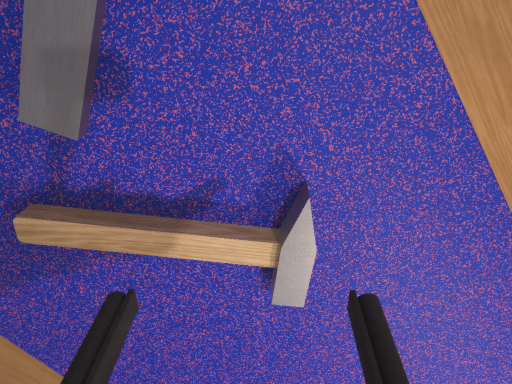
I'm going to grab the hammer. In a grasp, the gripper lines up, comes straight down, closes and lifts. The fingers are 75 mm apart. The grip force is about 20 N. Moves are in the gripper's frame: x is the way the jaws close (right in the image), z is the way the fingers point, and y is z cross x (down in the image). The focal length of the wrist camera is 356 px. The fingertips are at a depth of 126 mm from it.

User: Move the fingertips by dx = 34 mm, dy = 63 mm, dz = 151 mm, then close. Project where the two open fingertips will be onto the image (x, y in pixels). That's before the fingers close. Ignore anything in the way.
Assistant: (252, 215) and (345, 215)

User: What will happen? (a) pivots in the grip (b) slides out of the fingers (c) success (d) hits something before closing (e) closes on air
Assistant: a

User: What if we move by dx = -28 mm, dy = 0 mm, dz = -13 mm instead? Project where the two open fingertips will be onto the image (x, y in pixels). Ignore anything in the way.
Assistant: (40, 325) and (267, 327)
